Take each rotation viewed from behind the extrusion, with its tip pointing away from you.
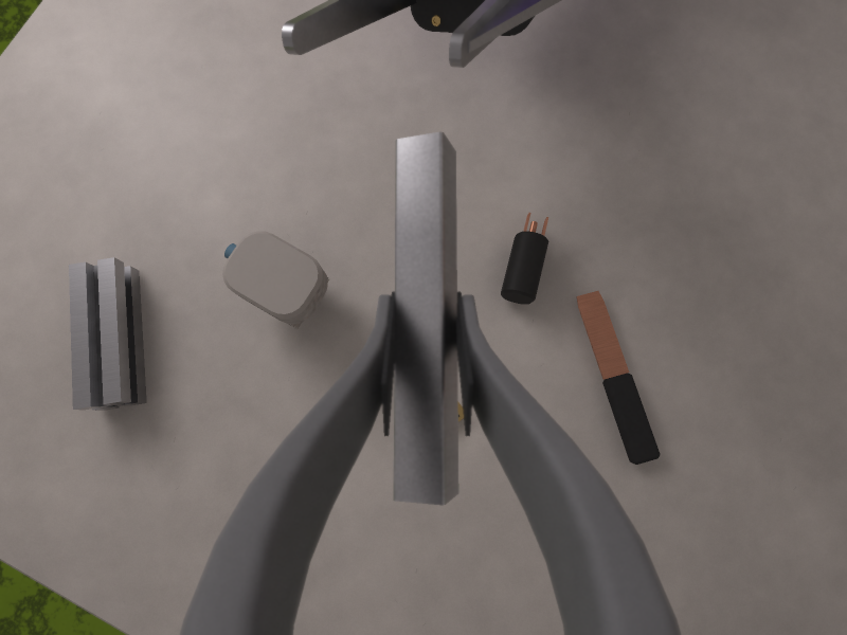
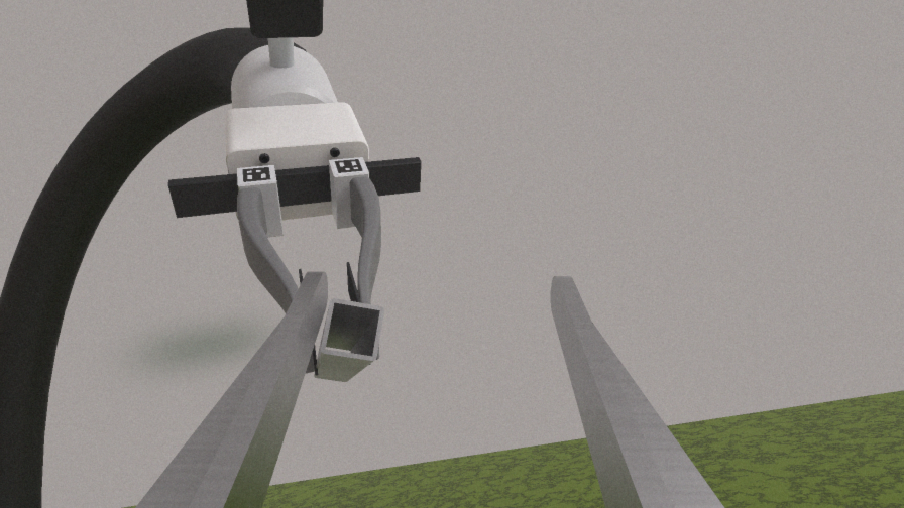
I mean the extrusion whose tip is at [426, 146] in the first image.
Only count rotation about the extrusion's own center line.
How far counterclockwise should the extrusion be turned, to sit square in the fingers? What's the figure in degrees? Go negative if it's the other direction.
-20
